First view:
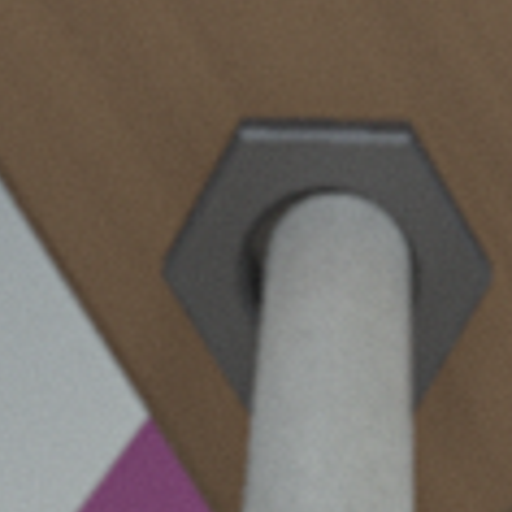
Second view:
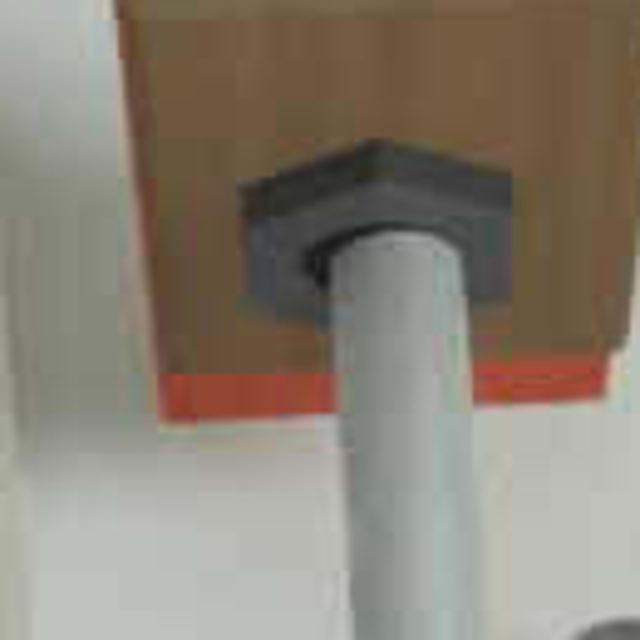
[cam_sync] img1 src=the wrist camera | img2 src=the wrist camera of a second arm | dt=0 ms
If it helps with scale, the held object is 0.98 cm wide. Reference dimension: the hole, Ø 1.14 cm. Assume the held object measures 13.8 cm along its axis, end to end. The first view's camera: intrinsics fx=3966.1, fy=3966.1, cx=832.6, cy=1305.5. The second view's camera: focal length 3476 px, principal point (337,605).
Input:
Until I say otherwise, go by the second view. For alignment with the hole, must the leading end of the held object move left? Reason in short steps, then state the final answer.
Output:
Tip at (395,266), hole at (379,269)
Gap along the axis ≈ 0.2 mm
Pushed straight in, it lands at (395,264)
Its miss has a component of 16.3 px right
Scale that way ≈ 13.36 px/mm
Offset = 16.3 / 13.36 = 1.2 mm
Final answer: Yes
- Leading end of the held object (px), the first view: (338,264)
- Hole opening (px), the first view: (327,278)
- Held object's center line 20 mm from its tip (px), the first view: (335,351)
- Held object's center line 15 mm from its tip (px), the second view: (408,443)
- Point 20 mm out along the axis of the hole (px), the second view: (395,506)
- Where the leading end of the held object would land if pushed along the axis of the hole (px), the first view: (338,264)
